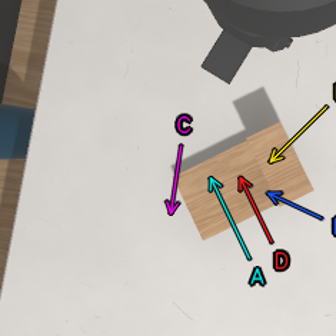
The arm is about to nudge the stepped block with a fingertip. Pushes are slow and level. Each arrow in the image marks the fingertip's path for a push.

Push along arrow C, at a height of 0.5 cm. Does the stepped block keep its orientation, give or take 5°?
No.
